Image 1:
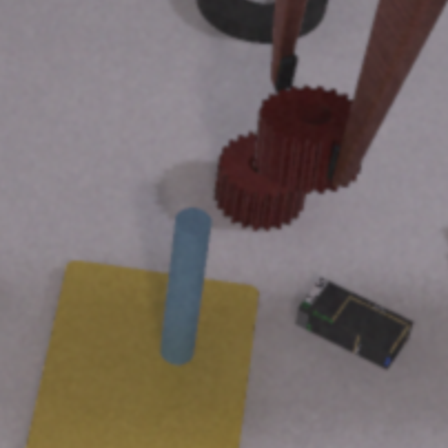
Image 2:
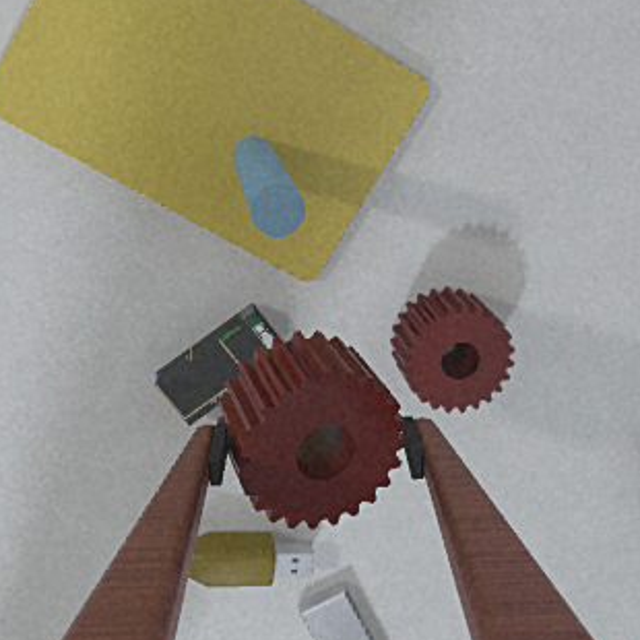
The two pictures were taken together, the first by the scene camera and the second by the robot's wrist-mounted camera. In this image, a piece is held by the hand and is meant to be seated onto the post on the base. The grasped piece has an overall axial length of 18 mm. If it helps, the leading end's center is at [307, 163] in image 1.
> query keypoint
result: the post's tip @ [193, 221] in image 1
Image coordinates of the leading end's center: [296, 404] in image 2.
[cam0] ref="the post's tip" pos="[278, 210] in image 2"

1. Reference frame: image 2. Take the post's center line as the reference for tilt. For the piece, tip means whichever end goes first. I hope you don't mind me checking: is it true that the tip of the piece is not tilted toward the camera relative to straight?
No

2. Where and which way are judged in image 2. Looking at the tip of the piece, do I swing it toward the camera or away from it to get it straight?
Away

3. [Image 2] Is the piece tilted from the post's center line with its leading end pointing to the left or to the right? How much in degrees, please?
9 degrees left

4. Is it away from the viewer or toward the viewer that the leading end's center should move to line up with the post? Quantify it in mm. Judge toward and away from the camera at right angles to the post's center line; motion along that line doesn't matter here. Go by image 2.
36.5 mm toward

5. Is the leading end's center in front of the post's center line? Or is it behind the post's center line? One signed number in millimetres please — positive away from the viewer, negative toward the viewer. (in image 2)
36.5

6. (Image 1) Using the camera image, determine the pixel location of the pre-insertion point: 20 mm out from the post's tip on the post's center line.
[199, 174]

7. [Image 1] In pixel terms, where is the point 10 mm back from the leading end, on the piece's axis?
[310, 135]

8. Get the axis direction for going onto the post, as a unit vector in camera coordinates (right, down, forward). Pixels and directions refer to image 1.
[-0.02, 0.63, 0.78]

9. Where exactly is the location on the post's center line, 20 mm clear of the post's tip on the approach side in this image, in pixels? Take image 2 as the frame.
[290, 237]

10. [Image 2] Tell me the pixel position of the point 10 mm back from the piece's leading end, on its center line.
[312, 430]

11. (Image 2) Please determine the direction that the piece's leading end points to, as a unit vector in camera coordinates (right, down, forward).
[-0.32, -0.29, 0.90]

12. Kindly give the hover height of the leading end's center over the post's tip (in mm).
8.9

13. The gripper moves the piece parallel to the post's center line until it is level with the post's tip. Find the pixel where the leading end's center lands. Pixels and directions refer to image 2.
[290, 385]

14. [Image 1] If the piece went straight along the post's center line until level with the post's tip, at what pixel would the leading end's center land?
[303, 184]

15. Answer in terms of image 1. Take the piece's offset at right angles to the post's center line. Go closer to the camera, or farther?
Closer.
